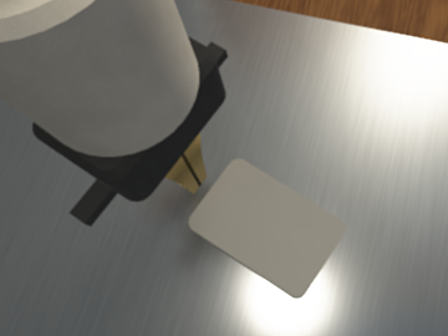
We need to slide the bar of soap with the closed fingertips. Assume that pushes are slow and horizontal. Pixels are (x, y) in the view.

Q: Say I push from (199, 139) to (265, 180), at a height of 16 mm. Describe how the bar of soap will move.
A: It slides, and turns clockwise by about 15° (seen from above).
